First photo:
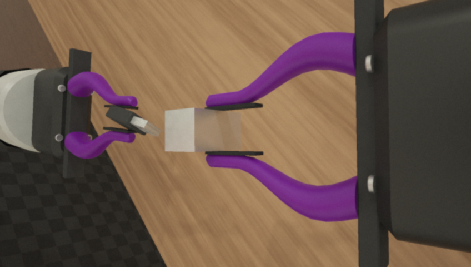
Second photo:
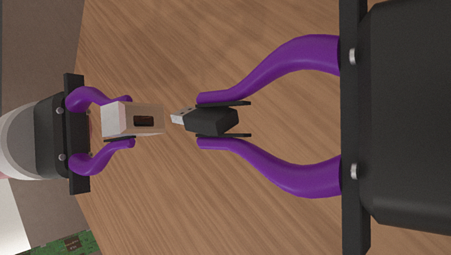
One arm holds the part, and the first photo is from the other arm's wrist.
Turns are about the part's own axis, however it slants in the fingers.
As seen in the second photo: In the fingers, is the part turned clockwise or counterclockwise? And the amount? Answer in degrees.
25° counterclockwise

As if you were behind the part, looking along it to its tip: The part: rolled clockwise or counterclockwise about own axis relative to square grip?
Counterclockwise

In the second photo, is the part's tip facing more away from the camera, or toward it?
Away
